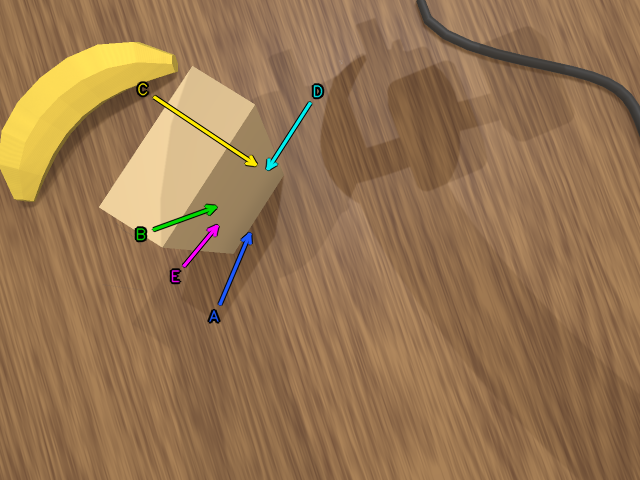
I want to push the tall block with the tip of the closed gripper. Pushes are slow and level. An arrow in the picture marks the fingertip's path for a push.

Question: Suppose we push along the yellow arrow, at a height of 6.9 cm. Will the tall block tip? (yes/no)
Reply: yes
